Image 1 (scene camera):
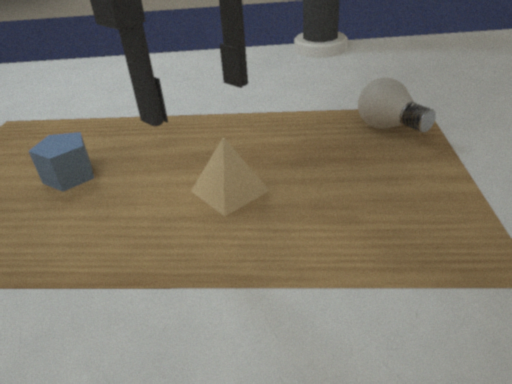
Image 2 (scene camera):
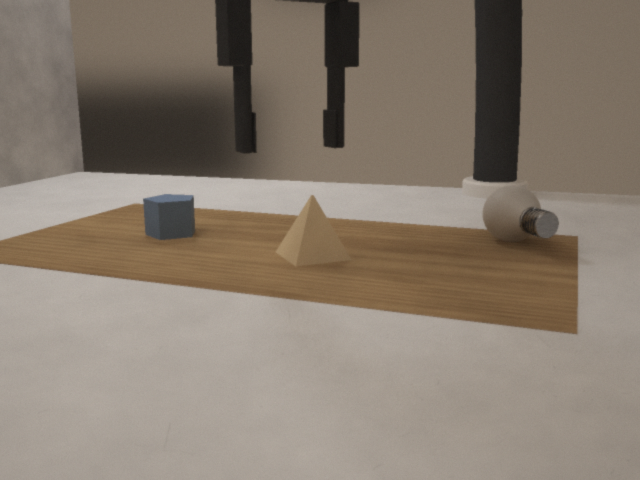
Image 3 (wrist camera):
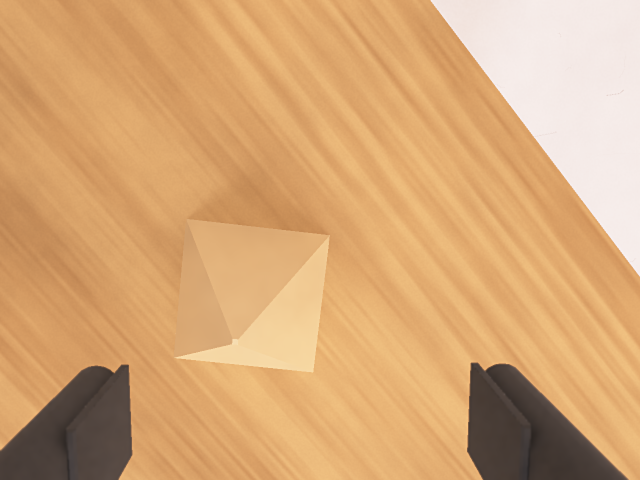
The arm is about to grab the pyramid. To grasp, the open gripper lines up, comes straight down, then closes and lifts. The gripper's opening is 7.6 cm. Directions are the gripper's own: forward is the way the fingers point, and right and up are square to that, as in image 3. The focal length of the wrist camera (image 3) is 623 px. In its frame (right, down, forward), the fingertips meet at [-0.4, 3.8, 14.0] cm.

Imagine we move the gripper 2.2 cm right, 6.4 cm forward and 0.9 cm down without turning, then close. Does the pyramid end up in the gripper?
No
